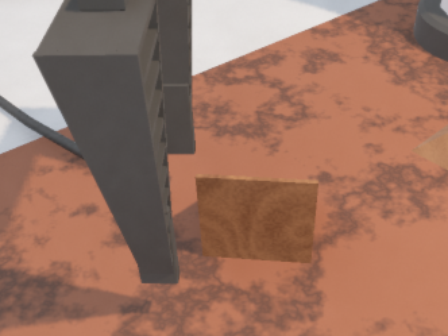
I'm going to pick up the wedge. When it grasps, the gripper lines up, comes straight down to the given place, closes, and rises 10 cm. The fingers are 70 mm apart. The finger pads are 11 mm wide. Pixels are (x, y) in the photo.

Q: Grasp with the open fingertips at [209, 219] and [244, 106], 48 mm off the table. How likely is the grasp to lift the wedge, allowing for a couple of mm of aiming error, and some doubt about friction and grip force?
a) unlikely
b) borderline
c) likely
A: a
